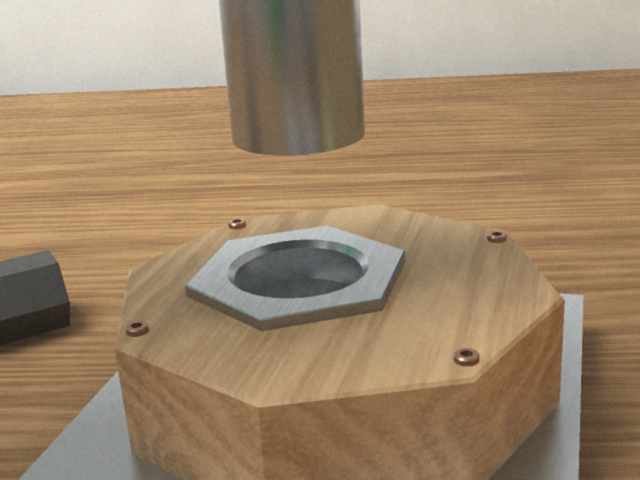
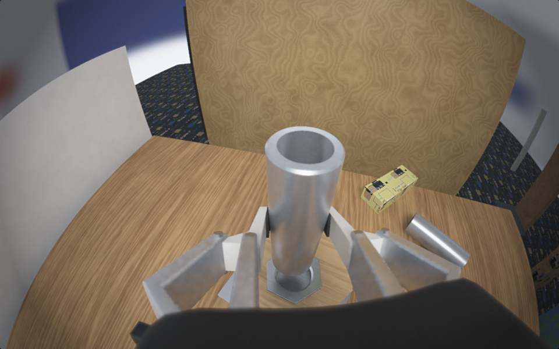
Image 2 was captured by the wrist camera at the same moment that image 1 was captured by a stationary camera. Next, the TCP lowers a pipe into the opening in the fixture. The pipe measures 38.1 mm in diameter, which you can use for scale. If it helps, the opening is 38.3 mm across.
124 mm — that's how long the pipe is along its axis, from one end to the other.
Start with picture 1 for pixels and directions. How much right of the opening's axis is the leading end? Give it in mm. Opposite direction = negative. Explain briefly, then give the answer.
Leading end at [298, 135], opening at [297, 266]
Gap along the axis ≈ 39.1 mm
Pushed straight in, it lands at [307, 260]
Its miss has a component of 10.0 px right
Scale that way ≈ 3.33 px/mm
Offset = 10.0 / 3.33 = 3.0 mm
Final answer: 3.0
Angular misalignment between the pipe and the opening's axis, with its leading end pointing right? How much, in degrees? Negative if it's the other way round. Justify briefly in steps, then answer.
Leading end at [298, 135]
30 mm back along its center line: [291, 29]
If it were straight, that would be at [291, 29]
The difference has a component of 0.0 px left
At about 3.66 px/mm, that's 0.0 / 3.66 = 0.0 mm
Its tail end leans asin(0.0 / 30) = 0° that way
Final answer: 0
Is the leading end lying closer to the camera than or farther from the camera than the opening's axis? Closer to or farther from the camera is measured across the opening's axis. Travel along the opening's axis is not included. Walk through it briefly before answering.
Picture 1: leading end at [298, 135], opening at [297, 266]
Picture 2: leading end at [292, 257], opening at [294, 274]
Let g be the gap along the axis, d the offset away from picture 1's camera, and s the offset to the right in picture 1
s ≈ 3.0 mm
In picture 1 it looks 37.4 mm out along the axis: 0.91 g + 0.41 d = 37.4
In picture 2 it looks -4.4 mm across the axis (right is positive): -1.0 d - 0.03 s = -4.4
Solving: g = 39.2 mm, d = 4.3 mm
Final answer: Farther
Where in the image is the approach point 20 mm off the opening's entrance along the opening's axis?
[293, 203]
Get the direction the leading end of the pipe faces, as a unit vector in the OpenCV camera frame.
[0.06, 0.92, 0.38]
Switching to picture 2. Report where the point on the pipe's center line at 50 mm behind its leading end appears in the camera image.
[296, 229]
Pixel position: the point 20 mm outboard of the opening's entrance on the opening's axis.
[295, 267]
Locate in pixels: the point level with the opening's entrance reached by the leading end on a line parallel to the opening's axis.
[290, 271]
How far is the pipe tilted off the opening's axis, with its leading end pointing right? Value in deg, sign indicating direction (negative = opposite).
0
